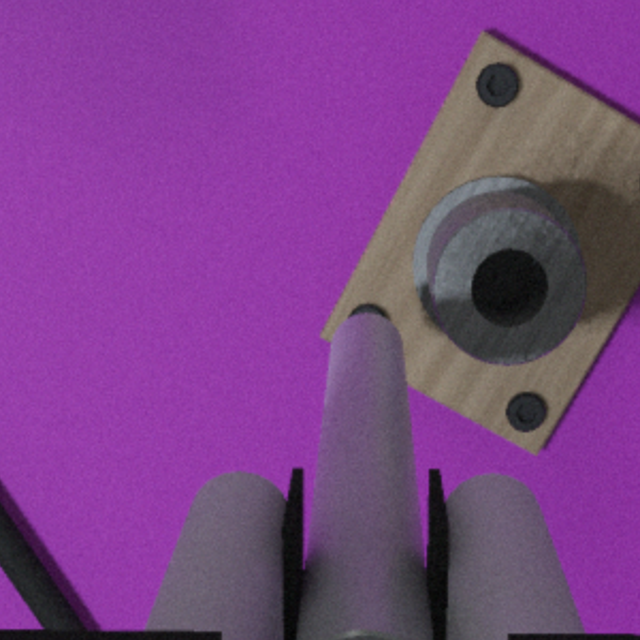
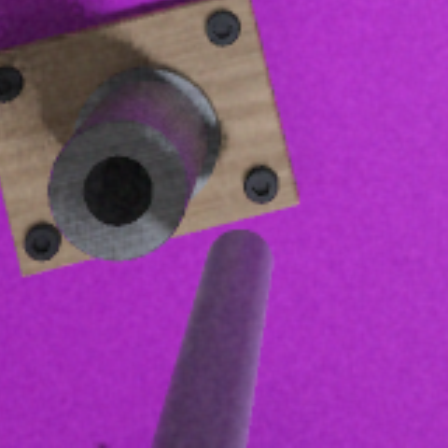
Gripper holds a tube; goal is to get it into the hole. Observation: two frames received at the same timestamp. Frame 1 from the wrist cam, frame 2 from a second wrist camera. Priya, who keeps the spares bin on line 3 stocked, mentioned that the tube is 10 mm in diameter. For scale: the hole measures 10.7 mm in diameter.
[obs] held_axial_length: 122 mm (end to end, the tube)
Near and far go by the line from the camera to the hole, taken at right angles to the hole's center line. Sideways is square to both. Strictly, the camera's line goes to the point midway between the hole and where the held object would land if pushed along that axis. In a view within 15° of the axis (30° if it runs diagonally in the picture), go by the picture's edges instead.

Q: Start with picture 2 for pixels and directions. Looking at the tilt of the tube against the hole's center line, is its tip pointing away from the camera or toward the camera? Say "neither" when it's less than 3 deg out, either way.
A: neither
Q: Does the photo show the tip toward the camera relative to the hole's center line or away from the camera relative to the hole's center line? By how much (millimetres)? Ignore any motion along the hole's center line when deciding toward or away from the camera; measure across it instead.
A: Away, 1.8 mm
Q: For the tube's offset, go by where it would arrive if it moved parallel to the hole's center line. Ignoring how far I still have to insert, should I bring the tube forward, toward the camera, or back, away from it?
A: I should bring it forward.
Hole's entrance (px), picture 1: (509, 288)
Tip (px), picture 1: (367, 349)
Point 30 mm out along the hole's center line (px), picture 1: (529, 326)
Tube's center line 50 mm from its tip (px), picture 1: (366, 437)
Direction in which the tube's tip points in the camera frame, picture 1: [0.00, -0.37, 0.93]
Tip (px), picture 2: (239, 262)
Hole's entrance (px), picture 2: (118, 191)
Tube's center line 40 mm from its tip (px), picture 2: (203, 426)
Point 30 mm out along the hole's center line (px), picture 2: (65, 283)
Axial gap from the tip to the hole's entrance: 4.1 mm
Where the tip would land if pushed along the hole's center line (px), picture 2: (242, 250)
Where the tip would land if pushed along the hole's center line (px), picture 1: (367, 344)
